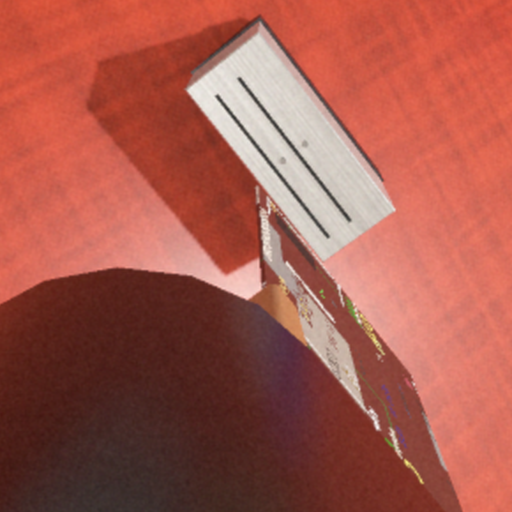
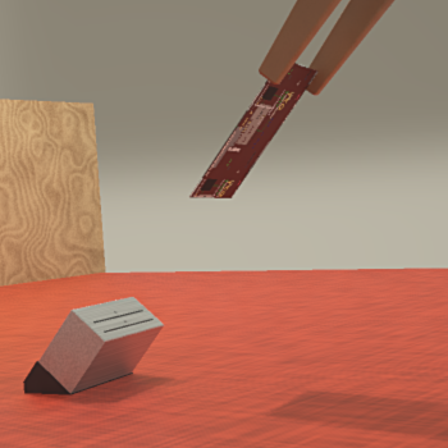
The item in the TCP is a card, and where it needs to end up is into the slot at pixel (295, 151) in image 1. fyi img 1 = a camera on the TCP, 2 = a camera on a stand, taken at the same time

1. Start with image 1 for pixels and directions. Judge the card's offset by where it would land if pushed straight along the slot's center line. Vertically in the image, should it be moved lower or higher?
Higher
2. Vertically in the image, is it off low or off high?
Low
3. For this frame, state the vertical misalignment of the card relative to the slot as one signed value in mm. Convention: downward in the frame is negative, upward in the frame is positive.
-10.5 mm
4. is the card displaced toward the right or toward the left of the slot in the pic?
toward the right
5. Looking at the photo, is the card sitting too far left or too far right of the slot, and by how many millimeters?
Too far right, 6.0 mm
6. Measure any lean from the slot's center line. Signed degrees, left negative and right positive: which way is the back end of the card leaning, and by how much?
+2°
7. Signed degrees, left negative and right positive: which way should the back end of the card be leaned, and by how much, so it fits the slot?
-2°
